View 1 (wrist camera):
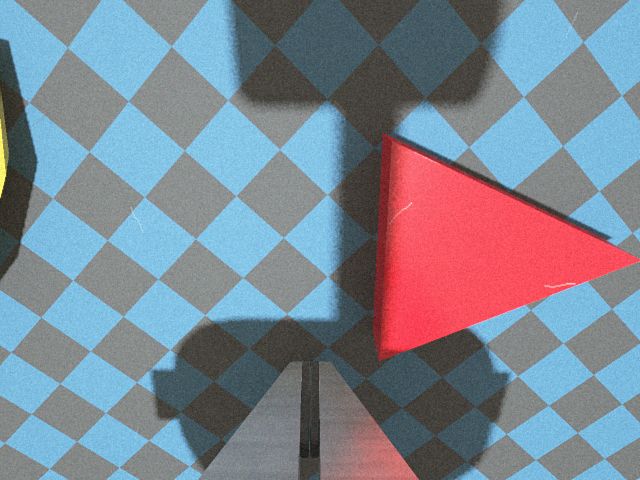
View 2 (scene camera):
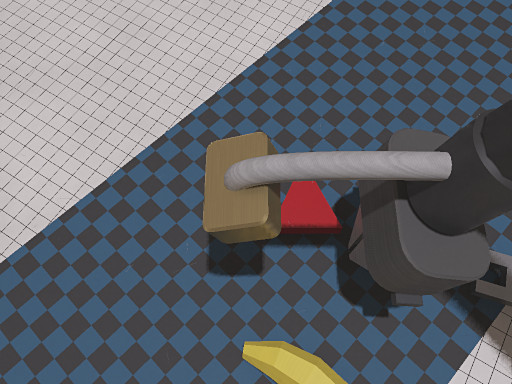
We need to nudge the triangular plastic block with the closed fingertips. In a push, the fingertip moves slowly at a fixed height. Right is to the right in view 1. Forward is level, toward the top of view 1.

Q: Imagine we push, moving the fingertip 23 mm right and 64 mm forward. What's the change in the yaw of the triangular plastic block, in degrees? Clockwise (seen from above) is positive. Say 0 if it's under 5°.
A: 13

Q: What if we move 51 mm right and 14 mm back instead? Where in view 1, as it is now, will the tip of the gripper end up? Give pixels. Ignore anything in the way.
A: (488, 406)

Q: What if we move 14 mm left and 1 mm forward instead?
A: (258, 366)
